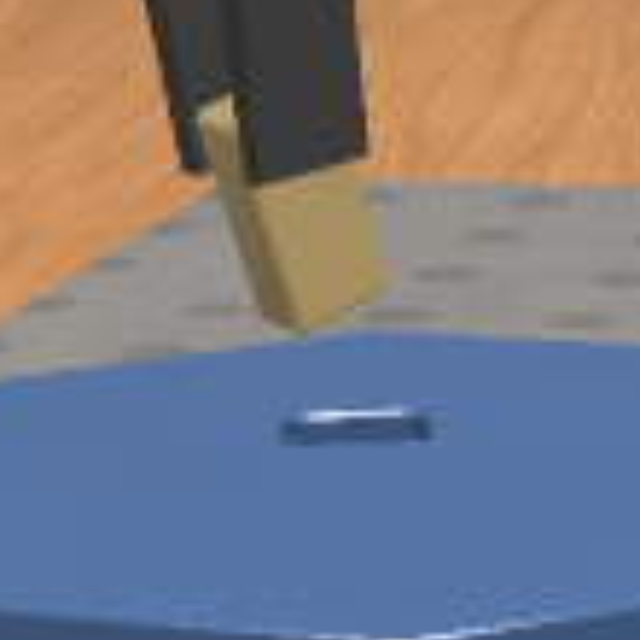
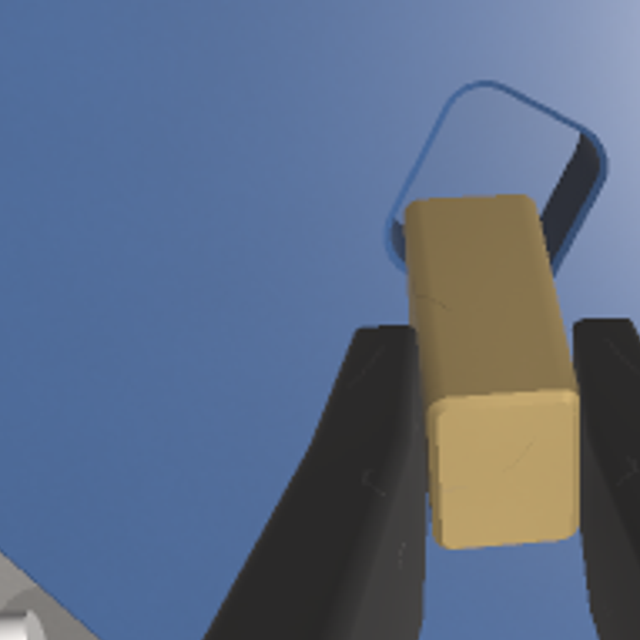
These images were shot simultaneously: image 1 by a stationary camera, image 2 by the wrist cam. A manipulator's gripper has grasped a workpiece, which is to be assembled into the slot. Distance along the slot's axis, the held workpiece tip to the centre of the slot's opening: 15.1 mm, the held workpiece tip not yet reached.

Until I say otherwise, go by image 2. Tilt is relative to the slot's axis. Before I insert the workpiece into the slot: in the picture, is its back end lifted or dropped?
Dropped
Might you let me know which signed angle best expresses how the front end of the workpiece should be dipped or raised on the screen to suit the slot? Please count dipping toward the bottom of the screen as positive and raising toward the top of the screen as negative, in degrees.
+18°
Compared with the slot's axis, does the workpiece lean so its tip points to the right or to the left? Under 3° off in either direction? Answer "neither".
neither
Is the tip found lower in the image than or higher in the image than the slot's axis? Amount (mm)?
1.9 mm lower
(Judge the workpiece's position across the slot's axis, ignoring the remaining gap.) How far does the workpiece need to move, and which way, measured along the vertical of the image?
1.9 mm toward the top
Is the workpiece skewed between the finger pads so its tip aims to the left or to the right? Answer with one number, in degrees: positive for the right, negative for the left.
-4
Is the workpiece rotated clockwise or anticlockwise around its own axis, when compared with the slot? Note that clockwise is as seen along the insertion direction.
anticlockwise
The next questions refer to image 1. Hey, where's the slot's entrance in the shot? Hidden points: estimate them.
(356, 426)
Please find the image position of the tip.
(326, 304)
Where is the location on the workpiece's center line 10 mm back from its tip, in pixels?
(302, 230)
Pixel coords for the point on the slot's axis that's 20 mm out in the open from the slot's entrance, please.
(351, 266)
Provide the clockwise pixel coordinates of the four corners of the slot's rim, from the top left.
(282, 415), (427, 409), (431, 439), (283, 444)
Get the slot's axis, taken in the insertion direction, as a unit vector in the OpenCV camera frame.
[0.04, 0.91, 0.42]
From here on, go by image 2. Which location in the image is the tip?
(471, 266)
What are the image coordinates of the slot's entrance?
(496, 201)
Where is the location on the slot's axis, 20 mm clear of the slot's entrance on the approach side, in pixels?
(514, 257)
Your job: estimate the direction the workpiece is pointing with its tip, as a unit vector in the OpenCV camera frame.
[-0.19, -0.63, 0.76]
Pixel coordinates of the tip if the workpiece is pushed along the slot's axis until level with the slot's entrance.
(461, 223)
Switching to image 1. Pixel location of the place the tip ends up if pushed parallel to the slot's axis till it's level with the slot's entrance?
(330, 424)
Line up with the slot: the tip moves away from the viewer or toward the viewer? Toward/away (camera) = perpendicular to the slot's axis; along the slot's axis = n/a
toward
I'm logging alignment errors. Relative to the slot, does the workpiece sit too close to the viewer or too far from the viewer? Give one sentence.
It sits too far from the viewer.
